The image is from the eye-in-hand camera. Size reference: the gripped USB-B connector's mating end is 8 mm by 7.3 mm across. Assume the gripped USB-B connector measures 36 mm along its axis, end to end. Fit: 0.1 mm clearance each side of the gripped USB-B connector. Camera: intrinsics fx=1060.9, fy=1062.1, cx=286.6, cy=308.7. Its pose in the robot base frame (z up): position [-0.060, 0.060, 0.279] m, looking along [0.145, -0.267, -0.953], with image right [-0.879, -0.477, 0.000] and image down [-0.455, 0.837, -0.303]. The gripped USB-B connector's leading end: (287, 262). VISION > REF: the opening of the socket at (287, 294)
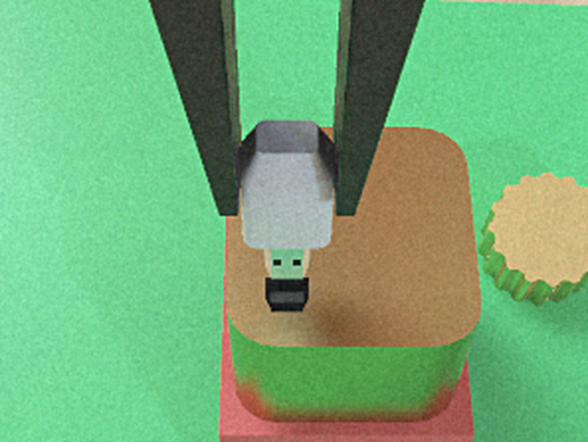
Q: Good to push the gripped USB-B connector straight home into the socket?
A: Yes. It's lined up and straight, so guide it straight in.
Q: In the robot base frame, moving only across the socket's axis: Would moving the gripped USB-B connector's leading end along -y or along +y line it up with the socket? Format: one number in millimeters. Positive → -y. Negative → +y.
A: 0.0
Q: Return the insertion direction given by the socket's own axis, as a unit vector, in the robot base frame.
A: [-0.10, 0.18, -0.98]
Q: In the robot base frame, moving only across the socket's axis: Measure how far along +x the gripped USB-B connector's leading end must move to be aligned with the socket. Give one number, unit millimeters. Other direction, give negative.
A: 0.0
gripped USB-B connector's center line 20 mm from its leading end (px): (287, 197)
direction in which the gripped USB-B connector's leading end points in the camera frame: [0.00, 0.49, 0.87]
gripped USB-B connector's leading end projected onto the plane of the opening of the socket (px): (287, 294)
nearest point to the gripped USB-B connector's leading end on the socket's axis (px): (287, 262)
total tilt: 0°
